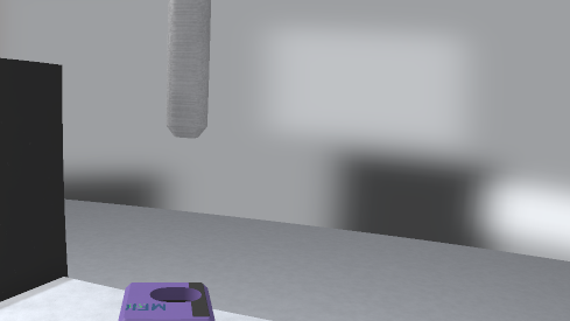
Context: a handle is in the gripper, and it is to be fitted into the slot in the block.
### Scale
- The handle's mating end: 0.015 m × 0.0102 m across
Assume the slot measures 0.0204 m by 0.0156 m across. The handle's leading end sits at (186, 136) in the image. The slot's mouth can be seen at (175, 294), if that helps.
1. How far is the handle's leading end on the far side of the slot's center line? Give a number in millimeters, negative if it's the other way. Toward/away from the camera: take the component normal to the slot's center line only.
-1.5
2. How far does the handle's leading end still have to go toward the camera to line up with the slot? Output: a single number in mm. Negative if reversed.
-1.5
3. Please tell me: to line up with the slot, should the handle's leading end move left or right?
Left
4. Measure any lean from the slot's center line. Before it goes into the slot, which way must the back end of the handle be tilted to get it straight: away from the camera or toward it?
The back end must be tilted 6° away from the camera.
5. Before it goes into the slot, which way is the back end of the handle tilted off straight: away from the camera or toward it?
The back end is tilted 6° toward the camera.
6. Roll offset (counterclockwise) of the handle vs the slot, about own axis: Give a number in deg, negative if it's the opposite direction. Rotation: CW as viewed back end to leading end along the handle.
-20
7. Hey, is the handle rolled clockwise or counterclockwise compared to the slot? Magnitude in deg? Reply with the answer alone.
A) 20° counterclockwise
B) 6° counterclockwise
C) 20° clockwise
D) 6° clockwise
C
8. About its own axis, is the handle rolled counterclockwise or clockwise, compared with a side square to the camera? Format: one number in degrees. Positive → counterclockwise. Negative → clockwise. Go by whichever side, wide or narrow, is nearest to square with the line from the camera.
-17
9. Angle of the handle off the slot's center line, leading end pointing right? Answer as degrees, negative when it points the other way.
-1
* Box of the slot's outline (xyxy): [150, 287, 201, 302]
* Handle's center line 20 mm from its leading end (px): (187, 81)
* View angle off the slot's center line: 68°
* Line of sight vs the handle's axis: 81°
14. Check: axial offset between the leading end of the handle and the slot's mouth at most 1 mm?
No
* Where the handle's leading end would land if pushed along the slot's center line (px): (184, 296)
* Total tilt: 6°
